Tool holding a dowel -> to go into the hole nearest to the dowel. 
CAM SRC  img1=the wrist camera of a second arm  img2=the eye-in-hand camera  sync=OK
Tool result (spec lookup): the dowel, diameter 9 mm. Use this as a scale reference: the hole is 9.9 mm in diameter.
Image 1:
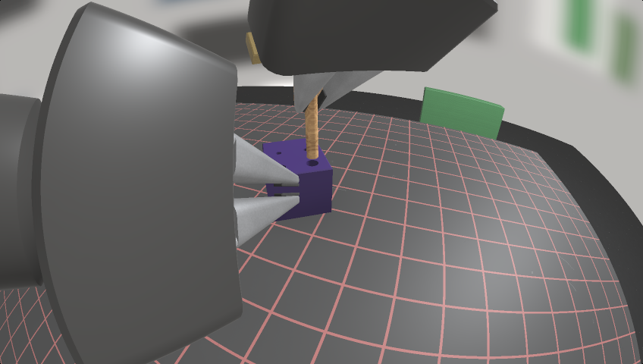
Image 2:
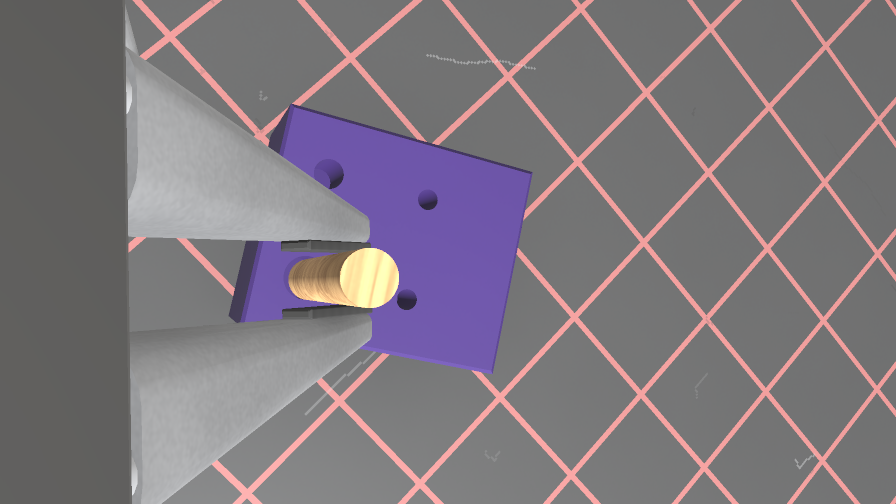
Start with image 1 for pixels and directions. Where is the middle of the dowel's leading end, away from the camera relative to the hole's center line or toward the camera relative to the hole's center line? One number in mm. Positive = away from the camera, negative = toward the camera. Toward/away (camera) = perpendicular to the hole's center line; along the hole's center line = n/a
0.1
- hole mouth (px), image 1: (312, 163)
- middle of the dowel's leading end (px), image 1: (312, 156)
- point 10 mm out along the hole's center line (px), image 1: (311, 151)
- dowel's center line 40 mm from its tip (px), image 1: (311, 106)
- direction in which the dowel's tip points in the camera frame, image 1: [0.01, 0.82, 0.57]
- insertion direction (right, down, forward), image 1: [0.00, 0.82, 0.57]
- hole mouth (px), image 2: (305, 277)
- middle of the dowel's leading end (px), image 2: (309, 279)
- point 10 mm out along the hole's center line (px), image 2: (312, 277)
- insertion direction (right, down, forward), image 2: [-0.32, 0.03, 0.95]
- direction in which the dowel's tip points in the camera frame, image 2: [-0.32, 0.04, 0.95]
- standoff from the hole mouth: 5.9 mm
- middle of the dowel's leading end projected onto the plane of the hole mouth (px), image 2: (305, 279)
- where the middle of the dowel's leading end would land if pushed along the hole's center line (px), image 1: (312, 163)
